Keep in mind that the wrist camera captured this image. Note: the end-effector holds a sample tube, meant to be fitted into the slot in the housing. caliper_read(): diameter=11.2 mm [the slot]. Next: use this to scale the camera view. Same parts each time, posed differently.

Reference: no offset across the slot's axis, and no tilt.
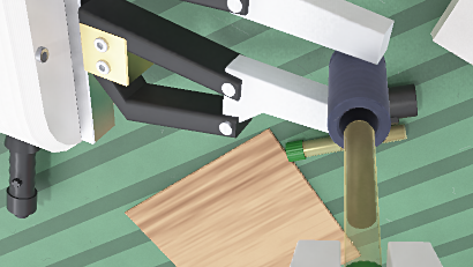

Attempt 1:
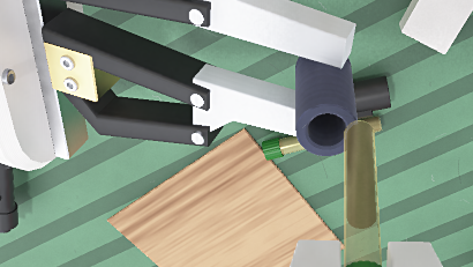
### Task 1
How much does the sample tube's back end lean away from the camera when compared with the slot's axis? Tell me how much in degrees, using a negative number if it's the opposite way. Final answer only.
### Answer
-2
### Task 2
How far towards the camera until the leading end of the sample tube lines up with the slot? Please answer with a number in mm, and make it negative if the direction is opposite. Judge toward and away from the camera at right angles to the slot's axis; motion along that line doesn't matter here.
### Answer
-2
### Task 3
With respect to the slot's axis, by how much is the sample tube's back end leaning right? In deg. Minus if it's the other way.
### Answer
-3
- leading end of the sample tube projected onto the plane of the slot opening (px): (358, 123)
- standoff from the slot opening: 4 mm

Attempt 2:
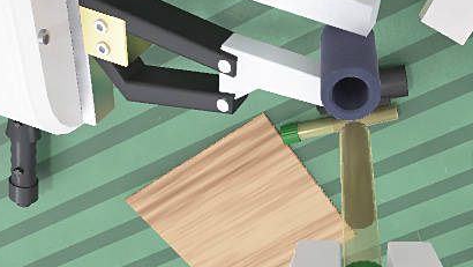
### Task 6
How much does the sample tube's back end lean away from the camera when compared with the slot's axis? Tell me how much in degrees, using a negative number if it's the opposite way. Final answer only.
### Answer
0
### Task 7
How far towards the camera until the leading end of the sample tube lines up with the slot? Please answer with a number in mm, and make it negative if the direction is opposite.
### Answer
1
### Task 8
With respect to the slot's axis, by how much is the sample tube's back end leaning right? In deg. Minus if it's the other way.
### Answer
0
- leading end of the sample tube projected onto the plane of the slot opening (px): (352, 99)
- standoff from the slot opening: 17 mm

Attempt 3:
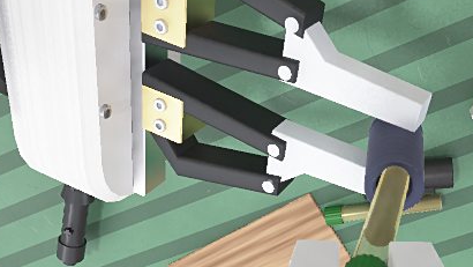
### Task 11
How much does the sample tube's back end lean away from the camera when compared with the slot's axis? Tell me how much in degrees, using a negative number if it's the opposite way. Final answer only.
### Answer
-9
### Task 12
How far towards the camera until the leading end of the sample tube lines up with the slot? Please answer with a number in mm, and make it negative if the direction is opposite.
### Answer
-4
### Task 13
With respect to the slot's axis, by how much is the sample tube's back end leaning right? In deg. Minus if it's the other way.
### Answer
-6
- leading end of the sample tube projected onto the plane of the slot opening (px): (395, 176)
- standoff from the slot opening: 1 mm

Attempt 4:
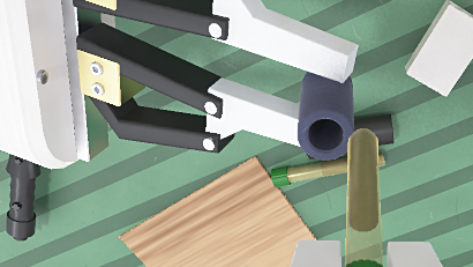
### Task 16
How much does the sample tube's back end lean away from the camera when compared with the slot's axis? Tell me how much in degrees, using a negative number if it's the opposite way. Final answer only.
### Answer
1
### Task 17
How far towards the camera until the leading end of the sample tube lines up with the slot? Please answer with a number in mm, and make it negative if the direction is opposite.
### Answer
-9
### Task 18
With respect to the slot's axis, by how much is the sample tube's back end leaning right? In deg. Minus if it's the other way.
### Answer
-1
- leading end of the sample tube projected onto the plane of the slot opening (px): (361, 108)
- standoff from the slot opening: 18 mm

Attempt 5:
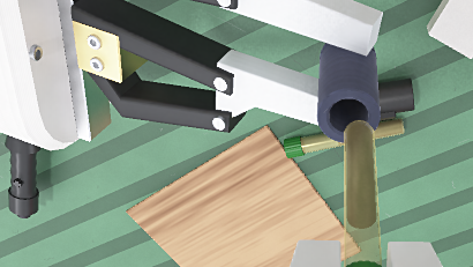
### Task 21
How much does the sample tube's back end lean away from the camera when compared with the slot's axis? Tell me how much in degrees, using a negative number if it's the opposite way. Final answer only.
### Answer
0
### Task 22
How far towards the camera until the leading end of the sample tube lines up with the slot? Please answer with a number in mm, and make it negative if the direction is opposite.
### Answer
1
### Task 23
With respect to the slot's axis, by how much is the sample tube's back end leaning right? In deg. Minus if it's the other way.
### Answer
0
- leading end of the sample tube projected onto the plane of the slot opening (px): (358, 121)
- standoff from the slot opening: 5 mm

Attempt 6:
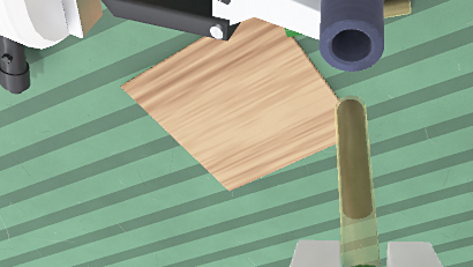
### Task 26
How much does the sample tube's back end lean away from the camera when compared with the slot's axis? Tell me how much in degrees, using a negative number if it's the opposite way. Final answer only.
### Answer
-5
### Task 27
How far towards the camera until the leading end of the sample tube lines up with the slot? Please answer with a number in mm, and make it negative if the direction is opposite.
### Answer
5
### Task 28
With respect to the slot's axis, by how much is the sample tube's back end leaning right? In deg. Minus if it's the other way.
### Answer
4
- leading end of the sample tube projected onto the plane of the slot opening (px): (350, 61)
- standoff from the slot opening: 17 mm

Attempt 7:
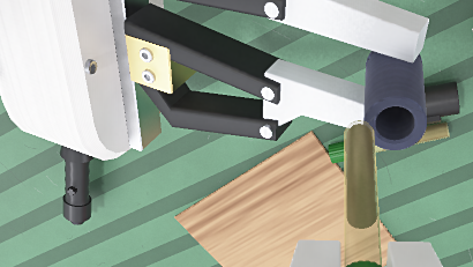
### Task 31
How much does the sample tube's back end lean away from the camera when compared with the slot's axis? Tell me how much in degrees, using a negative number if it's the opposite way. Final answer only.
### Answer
0
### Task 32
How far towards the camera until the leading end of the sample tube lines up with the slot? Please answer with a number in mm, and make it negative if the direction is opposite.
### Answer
-1
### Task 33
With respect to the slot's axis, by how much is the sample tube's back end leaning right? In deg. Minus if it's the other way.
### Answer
2
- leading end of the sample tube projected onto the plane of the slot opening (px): (359, 122)
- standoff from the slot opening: 5 mm
